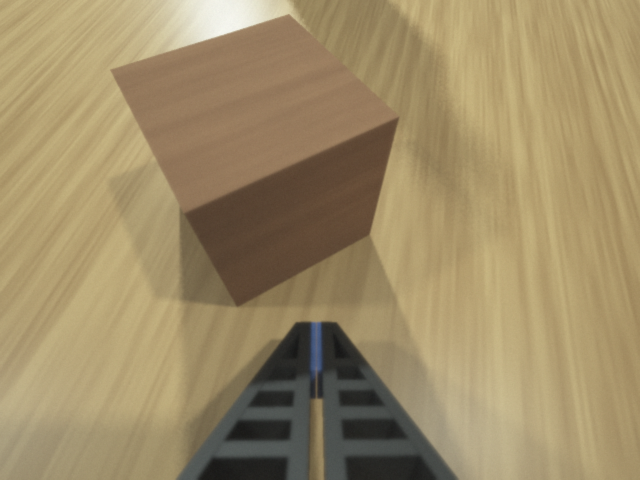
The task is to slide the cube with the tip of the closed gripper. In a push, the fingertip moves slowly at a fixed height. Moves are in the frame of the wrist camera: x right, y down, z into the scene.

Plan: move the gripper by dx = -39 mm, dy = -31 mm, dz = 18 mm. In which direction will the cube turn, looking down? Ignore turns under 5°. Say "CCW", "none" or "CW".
CW

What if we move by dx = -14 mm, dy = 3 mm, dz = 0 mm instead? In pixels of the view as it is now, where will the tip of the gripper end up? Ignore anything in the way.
[264, 345]

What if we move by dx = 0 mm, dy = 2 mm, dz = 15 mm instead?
[316, 329]

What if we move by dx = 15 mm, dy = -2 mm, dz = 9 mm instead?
[367, 321]

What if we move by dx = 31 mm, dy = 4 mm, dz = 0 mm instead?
[428, 350]
